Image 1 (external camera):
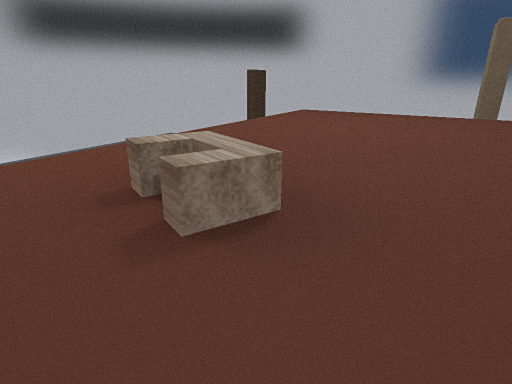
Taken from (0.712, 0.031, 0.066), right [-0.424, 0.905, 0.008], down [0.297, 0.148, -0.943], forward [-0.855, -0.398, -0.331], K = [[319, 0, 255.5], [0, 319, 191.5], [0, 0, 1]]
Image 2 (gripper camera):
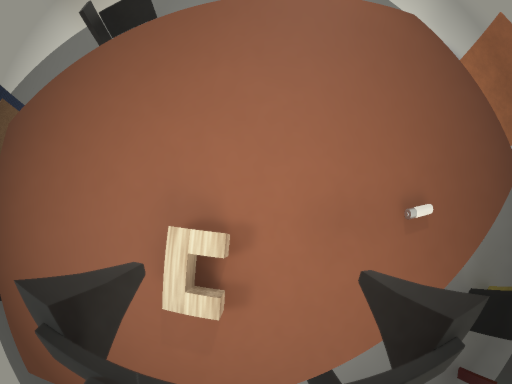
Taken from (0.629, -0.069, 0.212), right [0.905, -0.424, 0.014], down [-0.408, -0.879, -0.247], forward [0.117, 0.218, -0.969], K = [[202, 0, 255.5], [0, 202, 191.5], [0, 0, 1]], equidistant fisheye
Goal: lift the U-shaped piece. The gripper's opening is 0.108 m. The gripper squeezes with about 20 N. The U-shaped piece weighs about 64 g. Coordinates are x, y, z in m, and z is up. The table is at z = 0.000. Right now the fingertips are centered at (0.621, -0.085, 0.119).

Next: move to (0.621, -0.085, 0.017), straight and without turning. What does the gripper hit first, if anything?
The U-shaped piece

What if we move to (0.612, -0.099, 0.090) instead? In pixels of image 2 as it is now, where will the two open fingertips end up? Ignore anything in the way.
(164, 287) and (333, 294)

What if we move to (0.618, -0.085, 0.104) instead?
(152, 267) and (342, 275)

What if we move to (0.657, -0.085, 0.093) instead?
(216, 243) and (381, 242)

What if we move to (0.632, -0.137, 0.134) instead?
(199, 368) and (414, 342)
